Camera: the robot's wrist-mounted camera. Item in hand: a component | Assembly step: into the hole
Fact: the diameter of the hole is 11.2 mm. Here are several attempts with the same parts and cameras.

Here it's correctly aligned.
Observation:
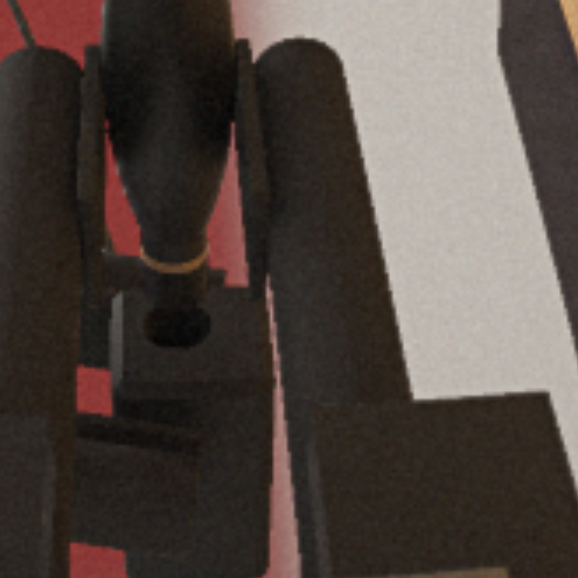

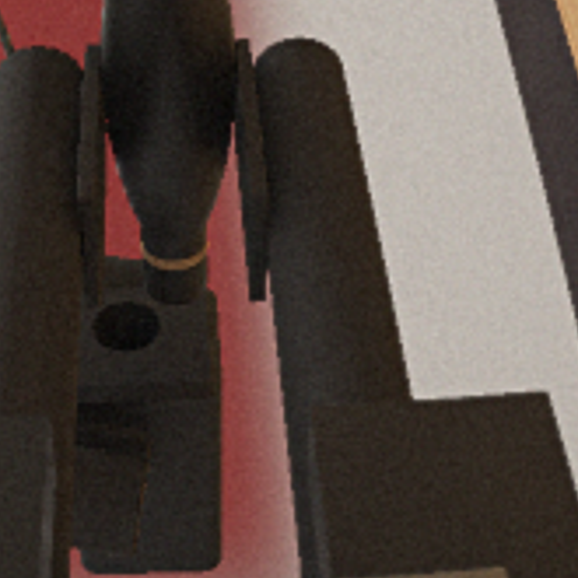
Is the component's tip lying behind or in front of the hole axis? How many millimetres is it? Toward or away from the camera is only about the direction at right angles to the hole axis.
0.4 mm in front
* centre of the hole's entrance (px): (126, 326)
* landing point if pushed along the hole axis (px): (176, 325)
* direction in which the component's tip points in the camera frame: [0.03, 0.85, 0.53]

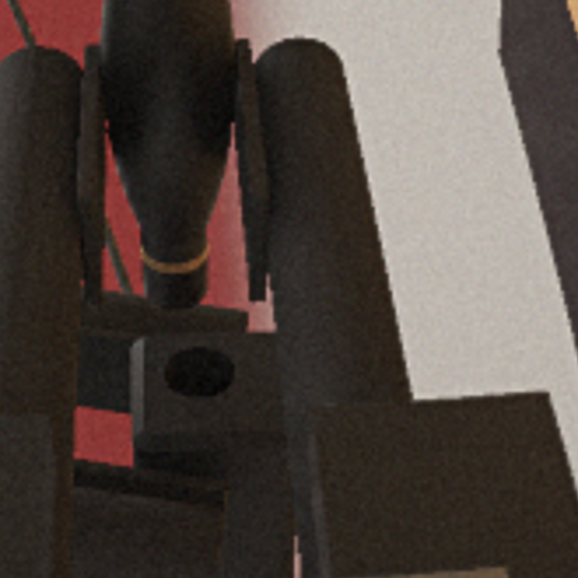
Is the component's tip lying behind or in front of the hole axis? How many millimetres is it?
9.6 mm behind
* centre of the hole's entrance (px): (199, 372)
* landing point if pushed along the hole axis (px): (177, 330)
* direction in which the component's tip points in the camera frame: [0.03, 0.87, 0.49]

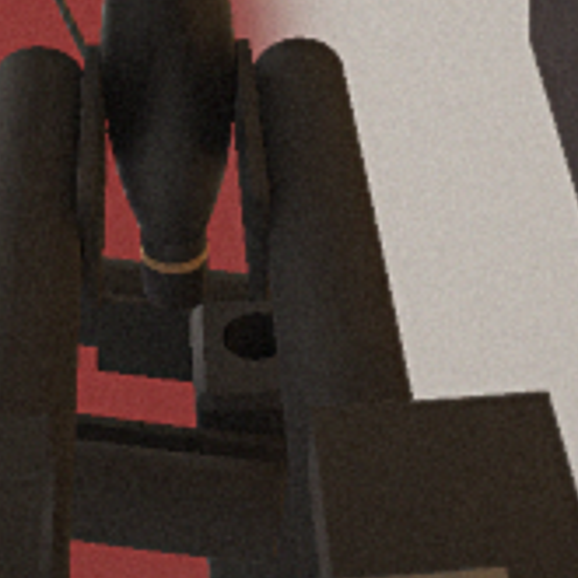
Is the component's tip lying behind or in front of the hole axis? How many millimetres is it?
2.0 mm in front
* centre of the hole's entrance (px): (256, 335)
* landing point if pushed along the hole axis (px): (180, 349)
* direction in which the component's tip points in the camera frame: [0.03, 0.87, 0.49]

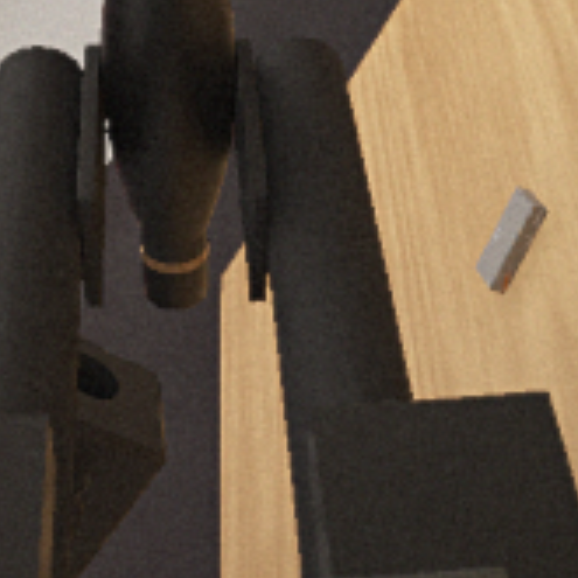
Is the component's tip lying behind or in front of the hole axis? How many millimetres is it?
2.2 mm in front
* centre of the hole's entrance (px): (89, 375)
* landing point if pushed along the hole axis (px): (104, 394)
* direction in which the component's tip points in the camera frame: [0.03, 0.87, 0.49]

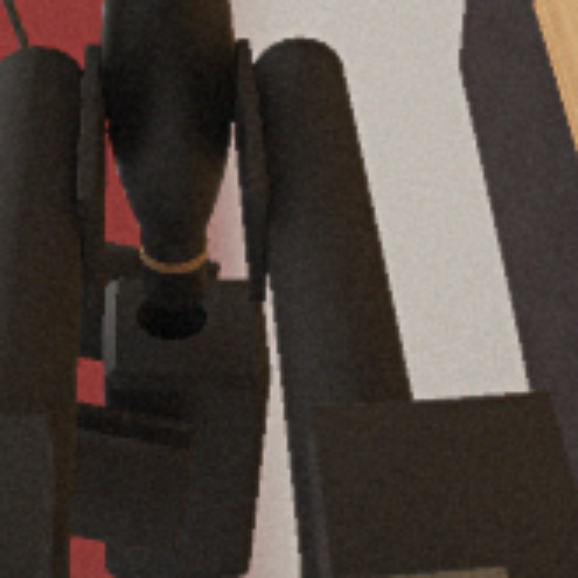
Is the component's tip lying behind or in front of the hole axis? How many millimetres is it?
1.7 mm behind
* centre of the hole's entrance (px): (171, 315)
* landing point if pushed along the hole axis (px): (174, 308)
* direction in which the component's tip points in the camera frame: [0.03, 0.87, 0.49]
